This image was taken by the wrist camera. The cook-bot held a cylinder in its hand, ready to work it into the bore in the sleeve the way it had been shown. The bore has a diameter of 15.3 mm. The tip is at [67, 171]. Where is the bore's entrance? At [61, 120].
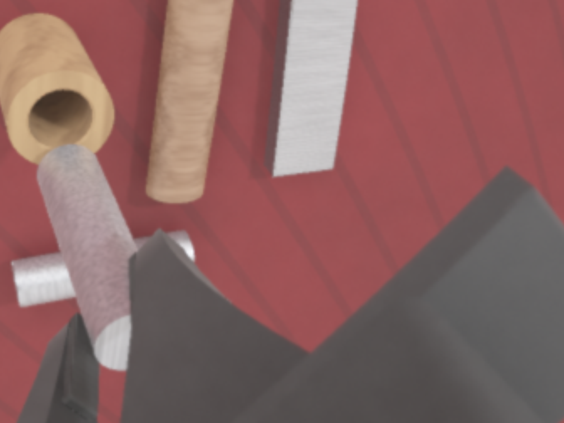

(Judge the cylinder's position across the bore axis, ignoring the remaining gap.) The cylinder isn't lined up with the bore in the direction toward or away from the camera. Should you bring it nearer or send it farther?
Nearer

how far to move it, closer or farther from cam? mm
closer, 12.0 mm

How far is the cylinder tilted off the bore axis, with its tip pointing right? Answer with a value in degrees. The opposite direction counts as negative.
0

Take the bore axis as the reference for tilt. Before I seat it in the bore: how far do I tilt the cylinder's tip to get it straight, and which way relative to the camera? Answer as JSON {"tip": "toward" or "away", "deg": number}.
{"tip": "away", "deg": 4}

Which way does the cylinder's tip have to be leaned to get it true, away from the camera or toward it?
Away
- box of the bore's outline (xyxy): [28, 90, 93, 148]
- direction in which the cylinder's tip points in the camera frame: [-0.26, -0.63, 0.73]
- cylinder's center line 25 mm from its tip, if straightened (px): [90, 230]
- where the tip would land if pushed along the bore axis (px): [65, 165]
